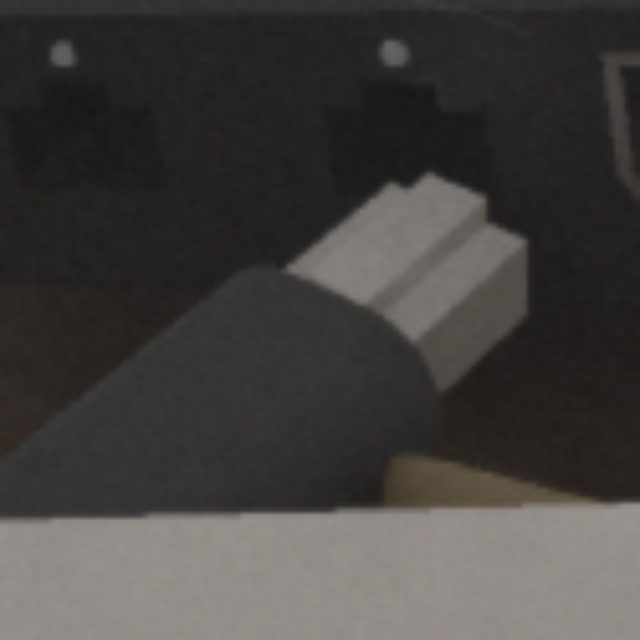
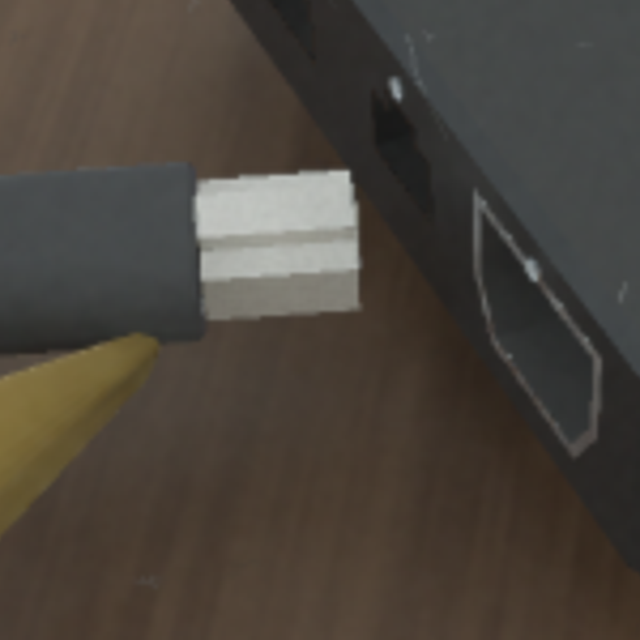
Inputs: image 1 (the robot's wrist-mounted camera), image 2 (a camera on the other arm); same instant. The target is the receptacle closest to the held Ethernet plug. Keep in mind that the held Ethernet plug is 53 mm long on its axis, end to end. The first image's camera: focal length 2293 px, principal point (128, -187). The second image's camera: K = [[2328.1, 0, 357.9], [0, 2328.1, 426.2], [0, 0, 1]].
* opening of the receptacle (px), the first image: (411, 151)
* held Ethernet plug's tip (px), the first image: (460, 246)
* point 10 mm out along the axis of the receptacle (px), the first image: (378, 221)
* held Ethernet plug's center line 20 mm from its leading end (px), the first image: (290, 394)
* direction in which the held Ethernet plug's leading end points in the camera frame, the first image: [0.66, -0.37, 0.65]
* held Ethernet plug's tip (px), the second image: (357, 239)
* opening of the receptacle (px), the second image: (401, 156)
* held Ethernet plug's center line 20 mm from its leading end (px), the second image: (147, 254)
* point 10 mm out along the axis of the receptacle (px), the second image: (307, 189)
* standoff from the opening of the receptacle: 7 mm
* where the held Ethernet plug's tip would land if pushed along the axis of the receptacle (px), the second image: (424, 215)
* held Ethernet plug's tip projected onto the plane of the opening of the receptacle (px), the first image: (480, 194)
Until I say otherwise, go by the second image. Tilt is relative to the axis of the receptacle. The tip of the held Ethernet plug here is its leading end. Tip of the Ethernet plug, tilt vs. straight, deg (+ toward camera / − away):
15.5°
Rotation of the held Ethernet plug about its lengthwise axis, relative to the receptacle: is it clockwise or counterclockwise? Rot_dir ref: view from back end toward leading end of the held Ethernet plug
clockwise
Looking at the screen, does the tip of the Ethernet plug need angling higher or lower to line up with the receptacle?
Higher
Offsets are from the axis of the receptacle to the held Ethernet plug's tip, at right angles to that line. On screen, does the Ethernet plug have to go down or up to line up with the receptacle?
Up
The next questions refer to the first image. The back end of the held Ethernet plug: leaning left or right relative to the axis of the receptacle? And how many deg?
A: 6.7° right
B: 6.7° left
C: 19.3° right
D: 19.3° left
D
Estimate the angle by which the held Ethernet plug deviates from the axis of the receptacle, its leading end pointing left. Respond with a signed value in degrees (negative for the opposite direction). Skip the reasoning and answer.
-19.3
